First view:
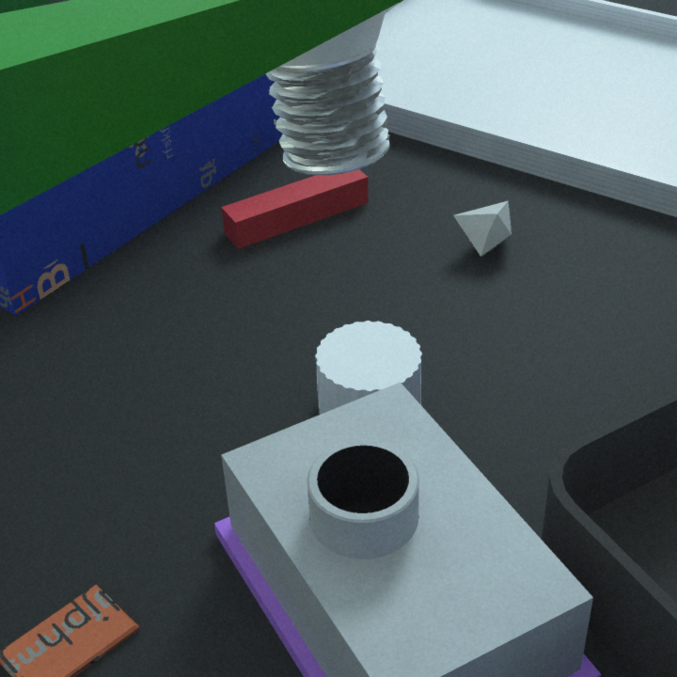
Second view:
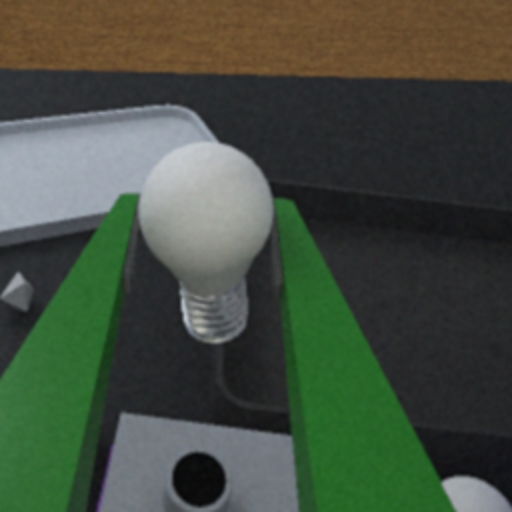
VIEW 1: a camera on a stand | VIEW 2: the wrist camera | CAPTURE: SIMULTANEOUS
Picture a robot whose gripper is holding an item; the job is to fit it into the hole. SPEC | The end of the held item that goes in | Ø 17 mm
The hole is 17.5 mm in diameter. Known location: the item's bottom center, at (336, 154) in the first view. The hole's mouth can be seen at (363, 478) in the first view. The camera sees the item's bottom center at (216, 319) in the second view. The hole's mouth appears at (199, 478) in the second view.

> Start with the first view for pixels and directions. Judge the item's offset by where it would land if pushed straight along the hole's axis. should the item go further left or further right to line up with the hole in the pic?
further right
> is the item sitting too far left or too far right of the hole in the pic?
too far left
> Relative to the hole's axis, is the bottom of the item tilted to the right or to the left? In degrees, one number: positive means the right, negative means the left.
6
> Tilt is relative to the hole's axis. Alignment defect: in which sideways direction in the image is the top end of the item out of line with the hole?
Left
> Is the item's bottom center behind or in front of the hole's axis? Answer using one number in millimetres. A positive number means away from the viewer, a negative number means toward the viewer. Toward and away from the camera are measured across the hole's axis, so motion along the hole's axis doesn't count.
2
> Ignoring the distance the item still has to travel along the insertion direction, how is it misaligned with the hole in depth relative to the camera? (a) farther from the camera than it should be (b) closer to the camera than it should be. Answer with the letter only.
a
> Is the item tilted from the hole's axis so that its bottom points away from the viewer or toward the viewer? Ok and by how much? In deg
9 degrees toward
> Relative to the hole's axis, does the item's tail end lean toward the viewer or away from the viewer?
away
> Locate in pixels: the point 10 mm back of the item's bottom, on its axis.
(327, 91)
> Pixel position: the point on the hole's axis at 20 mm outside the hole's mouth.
(361, 401)
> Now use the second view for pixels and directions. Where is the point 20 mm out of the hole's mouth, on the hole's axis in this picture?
(206, 437)
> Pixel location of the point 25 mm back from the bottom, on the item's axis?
(209, 246)
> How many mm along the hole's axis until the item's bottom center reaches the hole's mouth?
70 mm
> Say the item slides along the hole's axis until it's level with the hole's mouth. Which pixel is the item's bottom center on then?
(188, 481)
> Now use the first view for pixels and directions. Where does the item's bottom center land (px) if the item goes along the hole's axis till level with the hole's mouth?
(348, 470)
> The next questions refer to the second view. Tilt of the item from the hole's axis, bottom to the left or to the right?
right
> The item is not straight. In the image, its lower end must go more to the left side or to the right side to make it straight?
left
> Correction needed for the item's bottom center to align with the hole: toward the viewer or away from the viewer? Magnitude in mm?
2 mm away
